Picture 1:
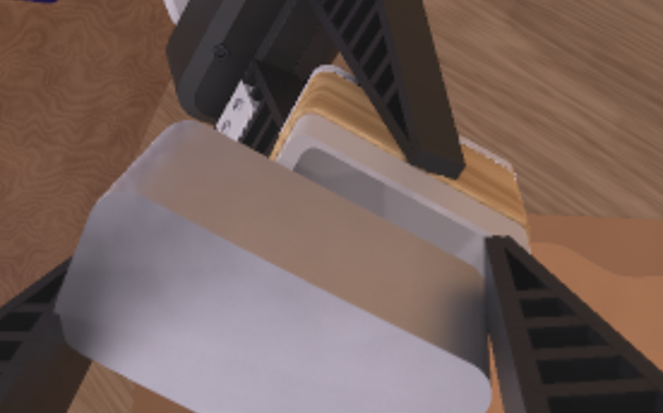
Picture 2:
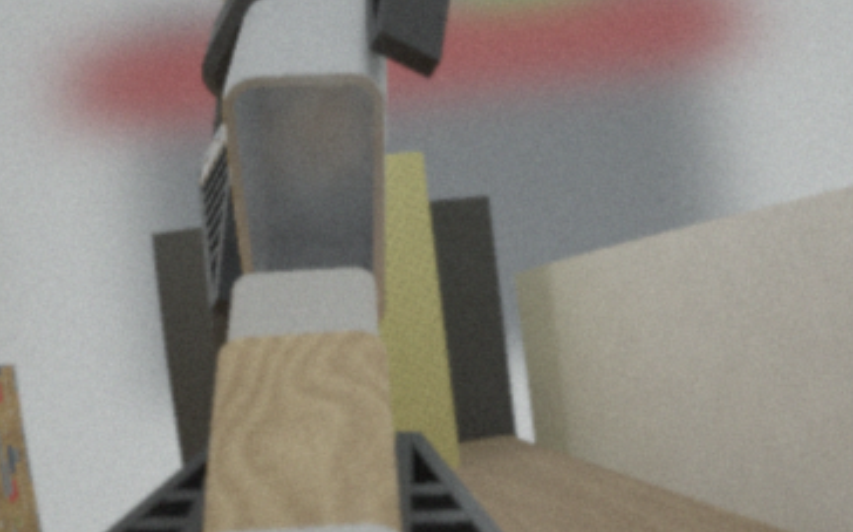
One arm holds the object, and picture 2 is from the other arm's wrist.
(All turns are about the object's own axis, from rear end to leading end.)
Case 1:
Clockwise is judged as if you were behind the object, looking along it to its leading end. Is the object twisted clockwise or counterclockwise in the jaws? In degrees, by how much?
30° clockwise

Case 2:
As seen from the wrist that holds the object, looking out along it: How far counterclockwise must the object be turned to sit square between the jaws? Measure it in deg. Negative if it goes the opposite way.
+30

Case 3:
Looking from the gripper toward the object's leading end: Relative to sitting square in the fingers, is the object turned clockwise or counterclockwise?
clockwise
